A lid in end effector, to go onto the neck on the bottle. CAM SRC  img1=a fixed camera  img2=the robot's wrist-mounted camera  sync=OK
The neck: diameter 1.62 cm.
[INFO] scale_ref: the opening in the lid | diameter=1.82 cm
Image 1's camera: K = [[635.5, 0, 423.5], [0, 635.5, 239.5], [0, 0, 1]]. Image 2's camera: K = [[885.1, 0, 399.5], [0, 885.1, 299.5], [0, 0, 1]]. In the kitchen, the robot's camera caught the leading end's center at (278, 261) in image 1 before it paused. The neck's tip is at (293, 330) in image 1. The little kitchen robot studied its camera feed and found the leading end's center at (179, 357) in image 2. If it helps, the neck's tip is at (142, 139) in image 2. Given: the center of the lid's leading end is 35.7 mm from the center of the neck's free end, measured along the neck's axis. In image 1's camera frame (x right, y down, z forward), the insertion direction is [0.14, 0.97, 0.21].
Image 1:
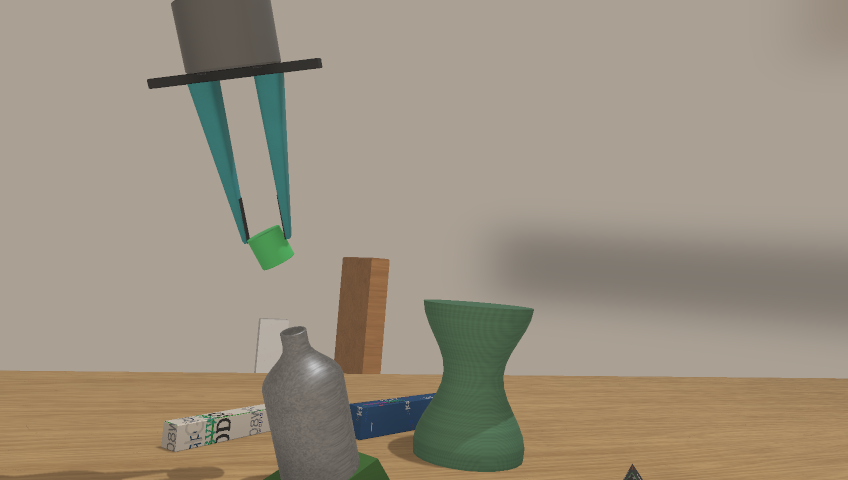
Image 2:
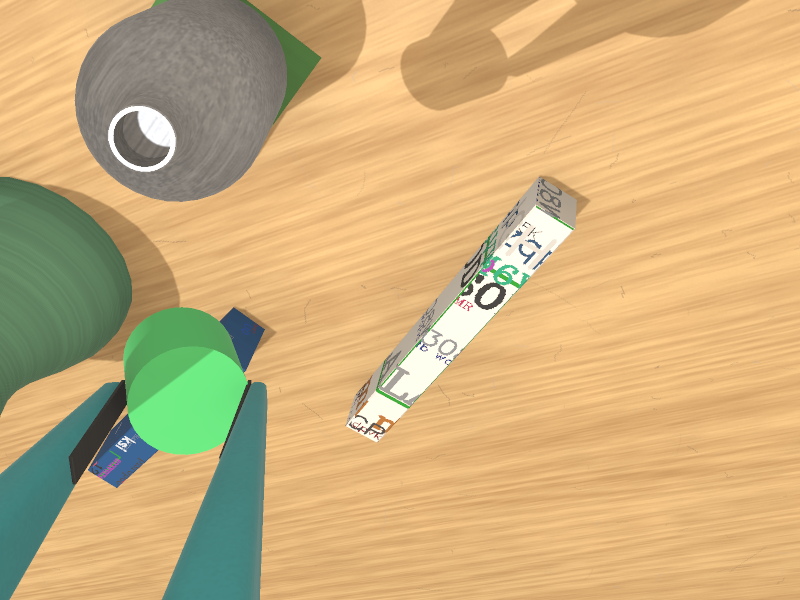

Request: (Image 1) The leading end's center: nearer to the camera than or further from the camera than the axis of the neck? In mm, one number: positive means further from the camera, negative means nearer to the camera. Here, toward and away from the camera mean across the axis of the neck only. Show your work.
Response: Image 1: leading end at (278, 261), neck at (293, 330)
Image 2: leading end at (179, 357), neck at (142, 139)
Let g be the gap along the axis, d the offset away from image 1's camera, and s the offset to the right in image 1
s ≈ -0.2 mm
In image 1 it looks 46.6 mm out along the axis: 0.95 g + 0.31 d = 46.6
In image 2 it looks 37.1 mm across the axis (down is positive): 0.91 d - 0.42 s = 37.1
Solving: g = 35.8 mm, d = 40.7 mm
Final answer: 40.7
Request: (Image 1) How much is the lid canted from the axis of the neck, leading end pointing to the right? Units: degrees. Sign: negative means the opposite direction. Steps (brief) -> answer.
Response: Leading end at (278, 261)
20 mm back along its center line: (264, 235)
If it were straight, that would be at (273, 232)
The difference has a component of 8.9 px to the left
At about 1.56 px/mm, that's 8.9 / 1.56 = 5.7 mm
Its tail end leans asin(5.7 / 20) = 17° that way, so its leading end points to the right
Final answer: 17
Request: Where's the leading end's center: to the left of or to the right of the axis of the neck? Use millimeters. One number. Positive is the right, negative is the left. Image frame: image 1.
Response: -0.2
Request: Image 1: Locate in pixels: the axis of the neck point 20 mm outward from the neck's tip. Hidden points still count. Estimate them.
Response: (286, 300)
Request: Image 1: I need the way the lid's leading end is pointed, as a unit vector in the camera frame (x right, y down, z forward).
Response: [0.42, 0.88, 0.23]
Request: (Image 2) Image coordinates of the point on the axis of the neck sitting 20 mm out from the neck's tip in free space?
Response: (119, 161)
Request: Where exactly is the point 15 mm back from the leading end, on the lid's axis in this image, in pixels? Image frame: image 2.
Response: (186, 386)
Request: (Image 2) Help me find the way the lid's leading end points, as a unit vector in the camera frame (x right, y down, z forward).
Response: [-0.31, -0.34, 0.89]
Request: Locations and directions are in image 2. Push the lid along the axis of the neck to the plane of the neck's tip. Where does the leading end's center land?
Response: (207, 292)
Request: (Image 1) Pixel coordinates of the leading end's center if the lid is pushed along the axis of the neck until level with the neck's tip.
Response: (289, 312)
